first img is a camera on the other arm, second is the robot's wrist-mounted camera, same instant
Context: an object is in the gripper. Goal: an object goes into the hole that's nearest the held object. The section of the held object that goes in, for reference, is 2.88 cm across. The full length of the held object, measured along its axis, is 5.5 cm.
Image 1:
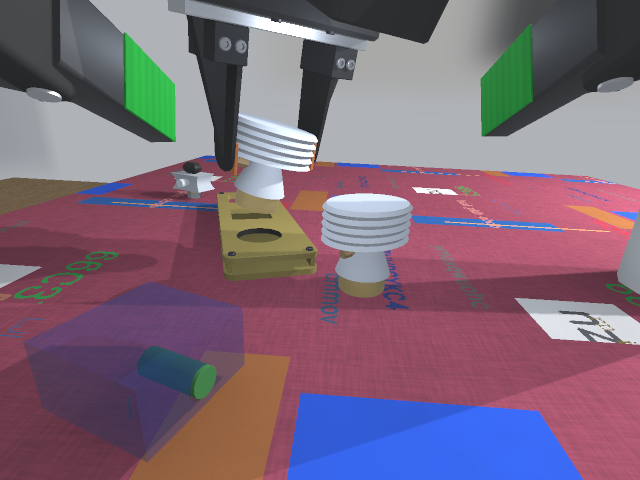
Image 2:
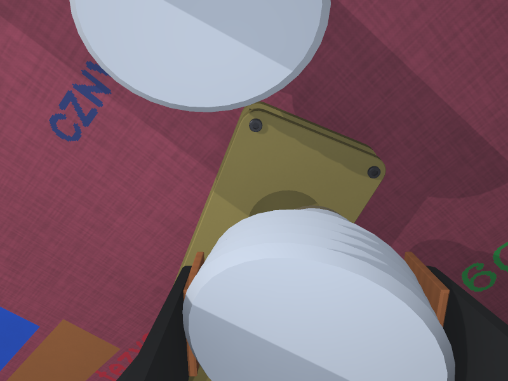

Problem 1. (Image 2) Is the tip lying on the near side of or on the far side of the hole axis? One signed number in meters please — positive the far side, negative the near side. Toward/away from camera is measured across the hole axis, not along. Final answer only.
-0.0068

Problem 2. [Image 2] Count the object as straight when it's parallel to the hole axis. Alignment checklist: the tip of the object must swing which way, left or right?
left

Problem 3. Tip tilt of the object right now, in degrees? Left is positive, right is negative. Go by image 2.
-7°

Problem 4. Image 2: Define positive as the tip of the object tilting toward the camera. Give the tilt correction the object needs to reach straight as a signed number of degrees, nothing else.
13

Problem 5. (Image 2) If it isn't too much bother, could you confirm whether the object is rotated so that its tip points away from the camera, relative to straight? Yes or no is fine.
Yes
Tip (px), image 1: [255, 205]
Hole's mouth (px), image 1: [259, 234]
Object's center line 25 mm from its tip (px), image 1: [264, 170]
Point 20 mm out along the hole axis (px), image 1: [258, 208]
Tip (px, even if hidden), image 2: [313, 242]
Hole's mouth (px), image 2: [286, 224]
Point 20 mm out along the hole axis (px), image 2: [290, 253]
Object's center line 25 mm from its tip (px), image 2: [312, 280]
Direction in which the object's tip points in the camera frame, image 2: [0.17, -0.29, 0.94]
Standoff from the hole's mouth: 0.0248 m
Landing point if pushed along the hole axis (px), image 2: [304, 206]
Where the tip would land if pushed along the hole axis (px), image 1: [256, 240]
